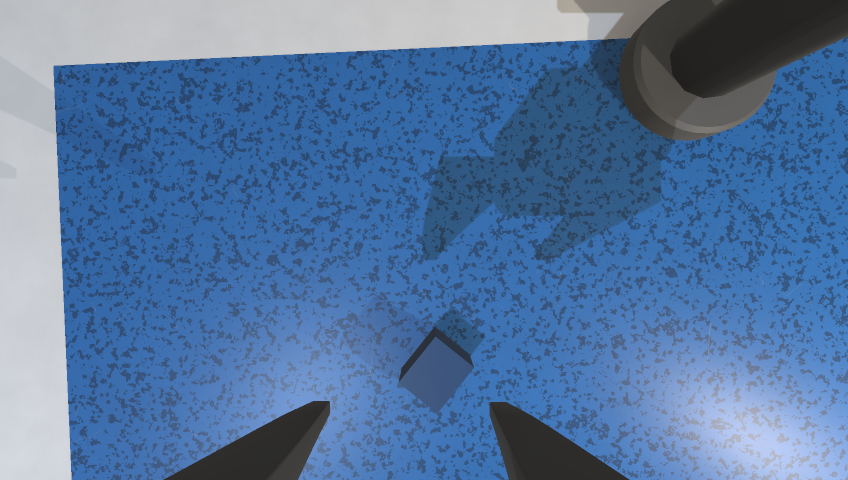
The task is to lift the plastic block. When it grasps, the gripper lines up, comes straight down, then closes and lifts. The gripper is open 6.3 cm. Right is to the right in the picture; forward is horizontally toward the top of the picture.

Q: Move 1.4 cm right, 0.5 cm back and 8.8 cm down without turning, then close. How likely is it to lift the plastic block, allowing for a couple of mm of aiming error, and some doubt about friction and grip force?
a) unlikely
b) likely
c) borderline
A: a

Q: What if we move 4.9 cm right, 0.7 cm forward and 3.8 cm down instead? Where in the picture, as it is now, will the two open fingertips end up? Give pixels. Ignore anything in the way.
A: (448, 358) and (575, 359)

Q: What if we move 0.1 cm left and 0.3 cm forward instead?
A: (328, 399) and (487, 400)

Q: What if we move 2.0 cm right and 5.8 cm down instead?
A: (394, 358) and (507, 358)

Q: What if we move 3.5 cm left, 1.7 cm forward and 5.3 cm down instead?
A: (292, 330) and (407, 330)
